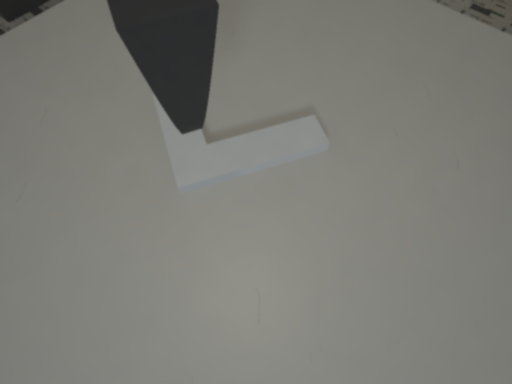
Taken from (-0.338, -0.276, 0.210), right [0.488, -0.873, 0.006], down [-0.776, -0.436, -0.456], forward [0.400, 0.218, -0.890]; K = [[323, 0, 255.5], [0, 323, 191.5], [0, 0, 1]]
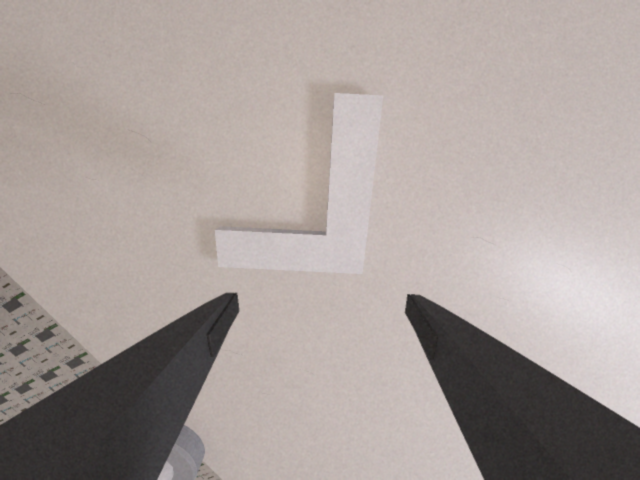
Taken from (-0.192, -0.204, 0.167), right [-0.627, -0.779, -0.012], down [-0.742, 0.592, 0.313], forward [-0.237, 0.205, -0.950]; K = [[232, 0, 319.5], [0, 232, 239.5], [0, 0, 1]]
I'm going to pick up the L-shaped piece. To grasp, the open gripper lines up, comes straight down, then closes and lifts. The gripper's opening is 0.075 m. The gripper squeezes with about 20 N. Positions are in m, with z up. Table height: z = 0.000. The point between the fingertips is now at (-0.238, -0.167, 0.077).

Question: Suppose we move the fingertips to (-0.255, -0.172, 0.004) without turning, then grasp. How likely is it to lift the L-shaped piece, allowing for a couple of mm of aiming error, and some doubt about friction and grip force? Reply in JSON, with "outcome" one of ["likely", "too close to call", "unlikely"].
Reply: {"outcome": "unlikely"}

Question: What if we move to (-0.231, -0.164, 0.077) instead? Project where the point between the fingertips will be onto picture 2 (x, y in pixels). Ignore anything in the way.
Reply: (308, 294)

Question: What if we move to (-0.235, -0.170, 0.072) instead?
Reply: (323, 287)

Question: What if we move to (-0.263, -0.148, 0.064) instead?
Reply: (323, 338)

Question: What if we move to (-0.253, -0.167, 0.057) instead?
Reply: (339, 300)
